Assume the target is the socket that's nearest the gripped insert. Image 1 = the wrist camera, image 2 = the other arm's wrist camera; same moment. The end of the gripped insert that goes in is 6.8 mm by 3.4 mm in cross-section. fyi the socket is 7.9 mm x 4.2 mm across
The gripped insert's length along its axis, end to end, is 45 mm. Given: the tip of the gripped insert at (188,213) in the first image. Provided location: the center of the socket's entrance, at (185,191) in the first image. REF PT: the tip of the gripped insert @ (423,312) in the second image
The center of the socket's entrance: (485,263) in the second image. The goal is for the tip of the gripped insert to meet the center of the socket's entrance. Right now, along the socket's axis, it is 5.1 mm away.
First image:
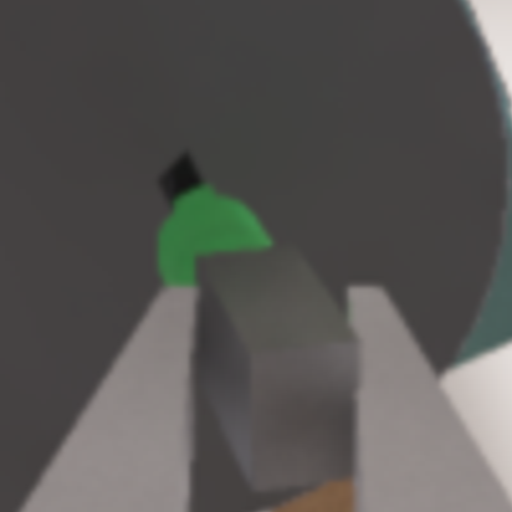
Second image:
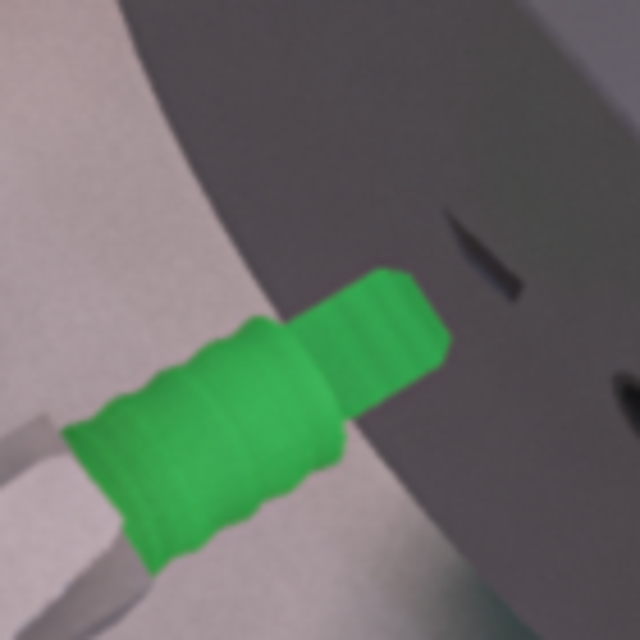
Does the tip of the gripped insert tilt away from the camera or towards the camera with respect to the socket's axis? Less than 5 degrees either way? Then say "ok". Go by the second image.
Away
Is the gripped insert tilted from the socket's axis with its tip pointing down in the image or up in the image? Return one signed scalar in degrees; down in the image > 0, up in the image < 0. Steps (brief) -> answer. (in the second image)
Tip at (423,312)
20 mm back along its center line: (155,474)
If it were straight, that would be at (161,510)
The difference has a component of 32.0 px up in the image
At about 17.29 px/mm, that's 32.0 / 17.29 = 1.9 mm
Its tail end leans asin(1.9 / 20) = 5° that way, so its tip points down in the image
Answer: +5
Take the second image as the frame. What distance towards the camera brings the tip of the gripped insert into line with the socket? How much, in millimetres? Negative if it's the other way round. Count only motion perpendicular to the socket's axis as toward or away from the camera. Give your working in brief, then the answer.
The second image: tip at (423,312), socket at (485,263)
The first image: tip at (188,213), socket at (185,191)
Let g be the gap along the axis, d the offset away from the second image's camera, and s the offset downward in the second image
s ≈ 0.1 mm
In the second image it looks 4.8 mm out along the axis: 0.95 g + 0.31 d = 4.8
In the first image it looks 0.2 mm across the axis (right is positive): -0.99 d - 0.12 s = 0.2
Solving: g = 5.1 mm, d = -0.2 mm
Answer: -0.2
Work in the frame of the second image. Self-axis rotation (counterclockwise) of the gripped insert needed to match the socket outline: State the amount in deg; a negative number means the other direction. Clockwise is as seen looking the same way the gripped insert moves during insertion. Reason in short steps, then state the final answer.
Across its tip, its midline runs from (402,281) to (444,343)
Matched to the socket, that would run from (399,289) to (447,335)
So it's rolled about 24° clockwise
Answer: +24
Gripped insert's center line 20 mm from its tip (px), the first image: (233,290)
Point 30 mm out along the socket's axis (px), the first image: (195,335)
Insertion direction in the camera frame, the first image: [-0.08, -0.37, 0.93]
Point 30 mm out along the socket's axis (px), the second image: (92,561)
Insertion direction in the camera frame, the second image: [0.76, -0.53, 0.37]
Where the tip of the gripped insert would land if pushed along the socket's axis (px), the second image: (487,264)
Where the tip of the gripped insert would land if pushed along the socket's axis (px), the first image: (187,191)
